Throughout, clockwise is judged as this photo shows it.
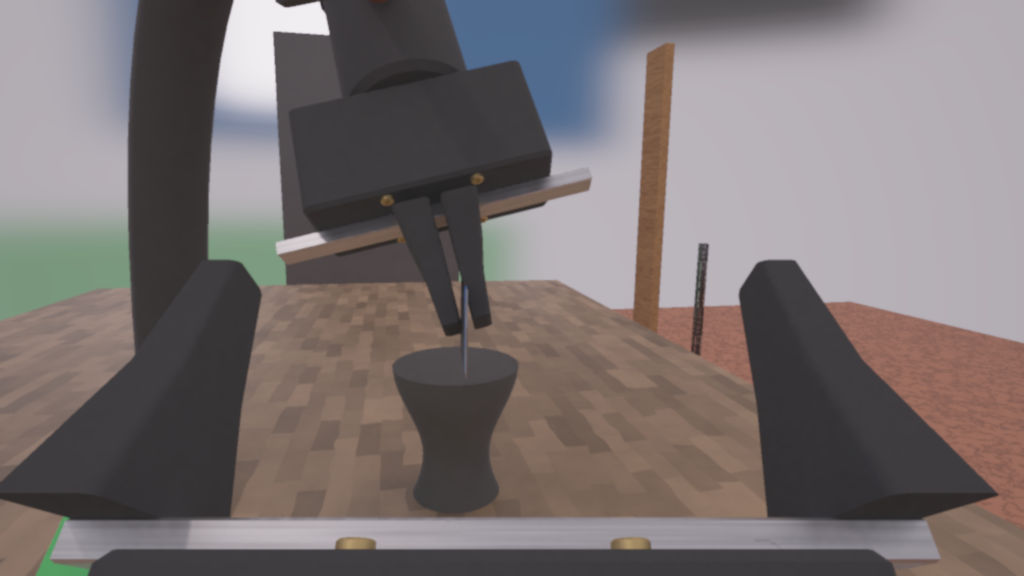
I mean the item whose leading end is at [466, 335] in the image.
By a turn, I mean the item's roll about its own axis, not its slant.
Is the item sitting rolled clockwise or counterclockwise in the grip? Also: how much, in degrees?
Clockwise, 15°
